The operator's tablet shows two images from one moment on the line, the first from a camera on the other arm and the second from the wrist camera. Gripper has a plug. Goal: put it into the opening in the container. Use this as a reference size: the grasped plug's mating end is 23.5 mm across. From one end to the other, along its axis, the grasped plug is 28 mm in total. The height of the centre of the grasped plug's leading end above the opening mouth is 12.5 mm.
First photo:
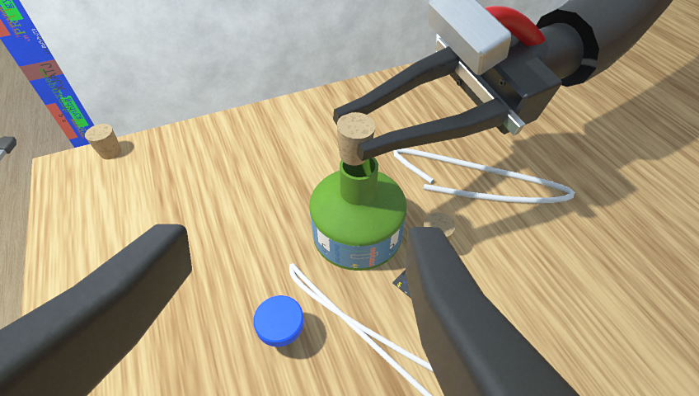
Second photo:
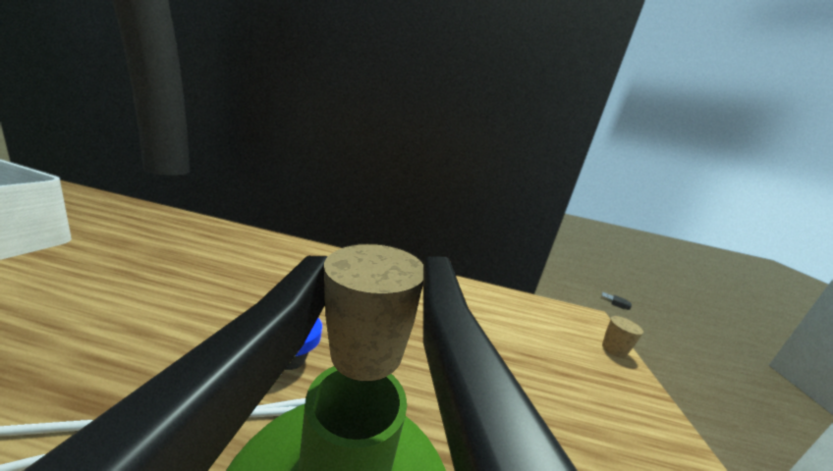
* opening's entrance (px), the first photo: (359, 165)
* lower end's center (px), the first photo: (353, 154)
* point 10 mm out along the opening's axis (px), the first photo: (359, 155)
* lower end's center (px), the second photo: (367, 352)
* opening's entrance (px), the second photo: (357, 398)
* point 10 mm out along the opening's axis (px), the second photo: (362, 371)
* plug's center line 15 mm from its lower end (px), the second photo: (371, 307)
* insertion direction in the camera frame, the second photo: [-0.19, 0.92, 0.34]
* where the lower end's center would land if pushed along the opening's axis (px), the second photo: (361, 386)
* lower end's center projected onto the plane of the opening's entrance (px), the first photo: (353, 167)
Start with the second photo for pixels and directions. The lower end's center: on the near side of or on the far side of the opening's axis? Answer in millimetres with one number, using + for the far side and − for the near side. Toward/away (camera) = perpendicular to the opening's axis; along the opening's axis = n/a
4.4
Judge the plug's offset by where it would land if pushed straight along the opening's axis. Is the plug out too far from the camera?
Yes
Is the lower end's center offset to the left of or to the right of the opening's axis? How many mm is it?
0.3 mm right
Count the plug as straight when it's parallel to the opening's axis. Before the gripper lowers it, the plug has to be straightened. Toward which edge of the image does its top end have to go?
Right
